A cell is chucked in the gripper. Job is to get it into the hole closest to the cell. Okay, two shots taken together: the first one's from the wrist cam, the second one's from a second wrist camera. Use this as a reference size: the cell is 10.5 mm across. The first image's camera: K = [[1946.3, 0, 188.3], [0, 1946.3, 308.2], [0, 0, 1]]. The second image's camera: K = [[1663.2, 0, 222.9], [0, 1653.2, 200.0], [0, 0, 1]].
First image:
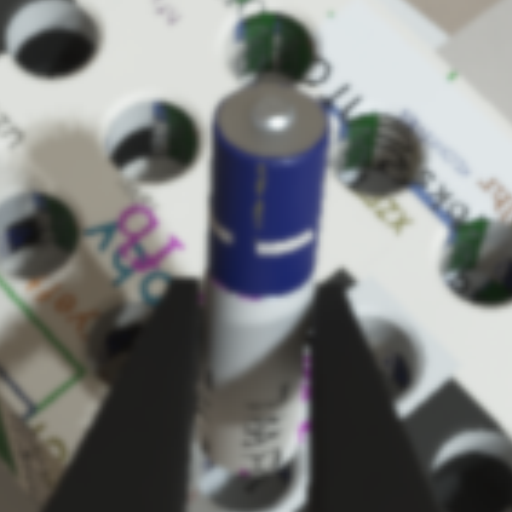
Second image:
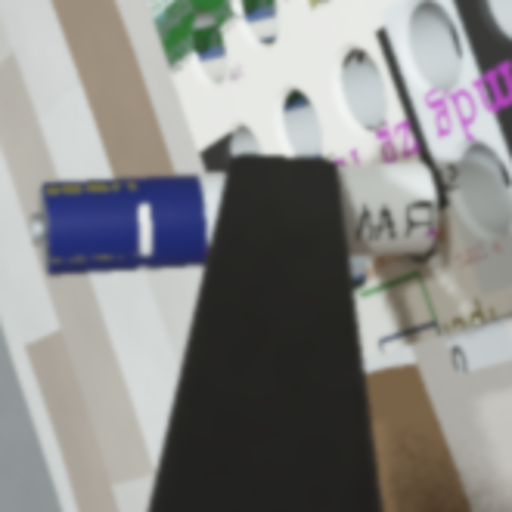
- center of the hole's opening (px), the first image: (245, 462)
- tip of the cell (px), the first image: (246, 436)
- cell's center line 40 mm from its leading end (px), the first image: (269, 153)
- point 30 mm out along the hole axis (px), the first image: (251, 360)
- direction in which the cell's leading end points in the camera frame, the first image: [-0.03, 0.67, 0.74]
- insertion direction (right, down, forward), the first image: [0.01, 0.39, 0.92]
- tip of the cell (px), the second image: (424, 207)
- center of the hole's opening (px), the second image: (481, 190)
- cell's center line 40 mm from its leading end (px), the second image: (79, 227)
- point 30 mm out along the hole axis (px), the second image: (263, 256)
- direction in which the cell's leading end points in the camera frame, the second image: [0.98, -0.05, 0.18]
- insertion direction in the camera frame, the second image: [0.86, -0.25, 0.44]
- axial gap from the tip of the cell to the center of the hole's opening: 8.2 mm
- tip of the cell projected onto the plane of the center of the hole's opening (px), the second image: (481, 189)
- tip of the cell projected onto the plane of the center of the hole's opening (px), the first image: (245, 461)

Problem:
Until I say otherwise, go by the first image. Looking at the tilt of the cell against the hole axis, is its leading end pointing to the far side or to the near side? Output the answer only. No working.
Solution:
near side

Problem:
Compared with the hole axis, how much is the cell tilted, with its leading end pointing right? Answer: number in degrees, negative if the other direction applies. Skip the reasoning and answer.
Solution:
-1
